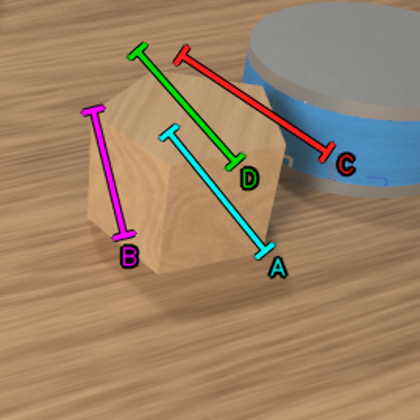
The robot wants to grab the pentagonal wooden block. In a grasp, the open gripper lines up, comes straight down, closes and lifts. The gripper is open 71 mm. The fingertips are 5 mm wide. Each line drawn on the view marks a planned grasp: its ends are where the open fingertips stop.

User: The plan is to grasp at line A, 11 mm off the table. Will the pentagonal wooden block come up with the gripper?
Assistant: Yes
